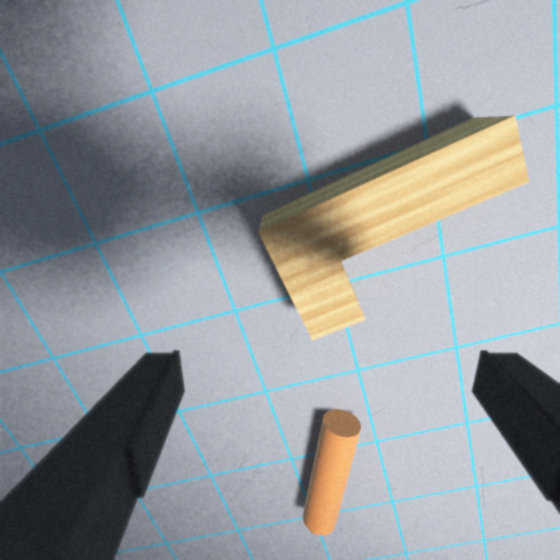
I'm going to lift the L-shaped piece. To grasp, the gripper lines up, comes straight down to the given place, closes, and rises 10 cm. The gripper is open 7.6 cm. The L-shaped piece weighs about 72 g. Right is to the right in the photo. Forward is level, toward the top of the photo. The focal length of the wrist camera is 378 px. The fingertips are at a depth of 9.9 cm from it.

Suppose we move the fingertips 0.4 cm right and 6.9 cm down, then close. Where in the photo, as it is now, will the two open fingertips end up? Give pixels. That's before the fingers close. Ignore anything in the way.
(233, 274) and (411, 273)

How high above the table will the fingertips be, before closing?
3.5 cm

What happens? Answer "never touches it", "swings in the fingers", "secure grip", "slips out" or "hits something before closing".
never touches it
